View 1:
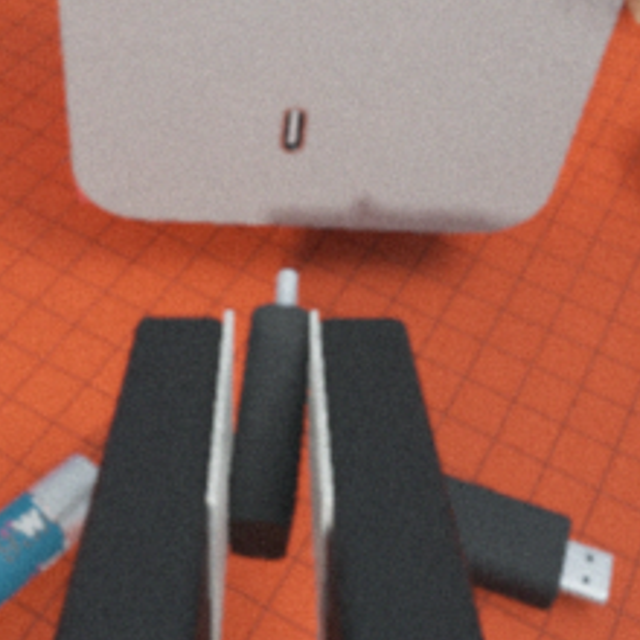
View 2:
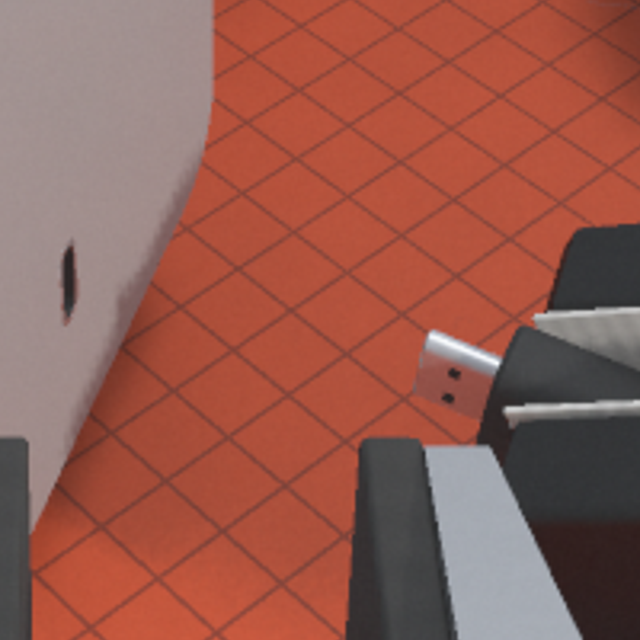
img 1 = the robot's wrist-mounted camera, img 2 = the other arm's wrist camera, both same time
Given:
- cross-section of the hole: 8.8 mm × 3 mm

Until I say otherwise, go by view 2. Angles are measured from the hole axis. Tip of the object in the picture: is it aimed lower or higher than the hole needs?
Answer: higher
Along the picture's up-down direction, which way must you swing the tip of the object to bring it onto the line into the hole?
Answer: Downward
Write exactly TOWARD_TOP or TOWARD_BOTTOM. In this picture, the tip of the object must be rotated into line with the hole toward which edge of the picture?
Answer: TOWARD_BOTTOM
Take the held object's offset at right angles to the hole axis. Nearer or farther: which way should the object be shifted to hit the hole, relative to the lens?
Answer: Farther
